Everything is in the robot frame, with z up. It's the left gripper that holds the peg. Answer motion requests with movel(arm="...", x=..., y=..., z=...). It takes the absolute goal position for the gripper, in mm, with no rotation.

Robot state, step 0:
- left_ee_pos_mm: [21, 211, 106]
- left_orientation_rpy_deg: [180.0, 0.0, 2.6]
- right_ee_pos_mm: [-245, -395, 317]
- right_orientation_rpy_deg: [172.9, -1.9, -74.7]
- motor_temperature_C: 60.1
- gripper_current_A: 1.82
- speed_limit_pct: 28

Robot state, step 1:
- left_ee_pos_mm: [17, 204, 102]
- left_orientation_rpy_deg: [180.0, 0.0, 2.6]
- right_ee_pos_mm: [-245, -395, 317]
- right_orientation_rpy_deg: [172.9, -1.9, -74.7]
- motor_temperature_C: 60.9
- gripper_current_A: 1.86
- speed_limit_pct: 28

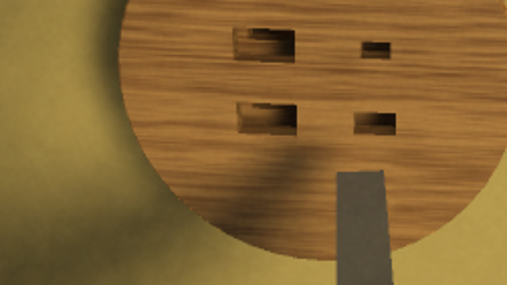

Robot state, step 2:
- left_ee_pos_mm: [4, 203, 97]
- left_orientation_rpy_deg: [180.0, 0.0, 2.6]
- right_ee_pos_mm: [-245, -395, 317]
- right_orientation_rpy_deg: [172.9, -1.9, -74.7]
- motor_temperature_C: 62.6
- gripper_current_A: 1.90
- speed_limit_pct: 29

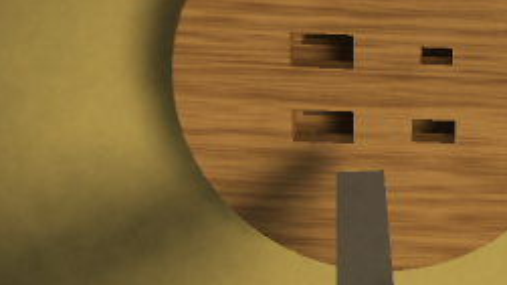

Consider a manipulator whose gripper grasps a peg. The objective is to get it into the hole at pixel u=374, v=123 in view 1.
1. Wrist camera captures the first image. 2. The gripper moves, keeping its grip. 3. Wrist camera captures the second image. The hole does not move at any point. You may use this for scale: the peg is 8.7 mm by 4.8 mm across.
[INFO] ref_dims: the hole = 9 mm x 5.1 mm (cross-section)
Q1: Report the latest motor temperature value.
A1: 62.6 C
